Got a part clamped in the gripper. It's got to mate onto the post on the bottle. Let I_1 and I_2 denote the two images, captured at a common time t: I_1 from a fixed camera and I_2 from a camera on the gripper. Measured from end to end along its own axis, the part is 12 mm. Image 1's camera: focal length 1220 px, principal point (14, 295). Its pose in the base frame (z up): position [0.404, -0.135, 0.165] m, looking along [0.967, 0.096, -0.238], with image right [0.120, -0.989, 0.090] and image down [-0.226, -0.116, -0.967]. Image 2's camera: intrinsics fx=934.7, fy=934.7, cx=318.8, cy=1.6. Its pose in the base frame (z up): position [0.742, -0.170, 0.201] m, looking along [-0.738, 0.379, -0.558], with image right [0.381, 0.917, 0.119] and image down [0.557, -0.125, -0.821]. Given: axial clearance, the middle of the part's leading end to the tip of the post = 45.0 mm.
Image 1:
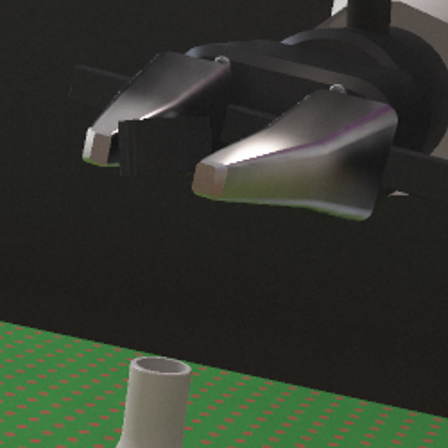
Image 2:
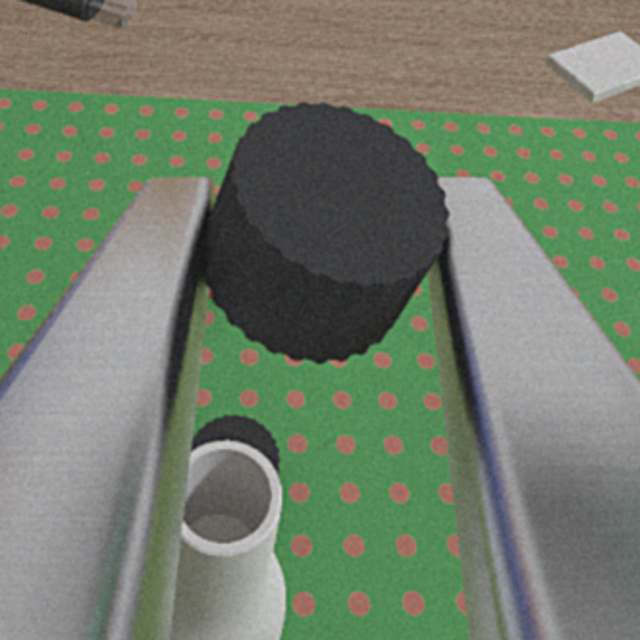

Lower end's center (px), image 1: (165, 173)
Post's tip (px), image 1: (161, 365)
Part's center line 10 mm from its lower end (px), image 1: (163, 130)
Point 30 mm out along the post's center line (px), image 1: (176, 241)
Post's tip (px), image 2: (224, 494)
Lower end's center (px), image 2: (303, 265)
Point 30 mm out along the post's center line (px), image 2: (241, 349)
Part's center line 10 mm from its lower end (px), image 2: (334, 202)
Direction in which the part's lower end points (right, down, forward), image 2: [-0.30, 0.75, 0.59]
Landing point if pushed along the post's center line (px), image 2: (264, 501)
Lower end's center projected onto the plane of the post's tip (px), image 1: (142, 360)

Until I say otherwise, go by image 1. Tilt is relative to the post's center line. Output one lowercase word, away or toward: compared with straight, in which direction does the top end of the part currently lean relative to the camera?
away

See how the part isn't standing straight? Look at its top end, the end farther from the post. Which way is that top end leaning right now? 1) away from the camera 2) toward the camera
1

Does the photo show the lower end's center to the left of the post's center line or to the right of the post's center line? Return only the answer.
Left

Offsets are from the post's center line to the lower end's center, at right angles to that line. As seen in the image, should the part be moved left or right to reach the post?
Right
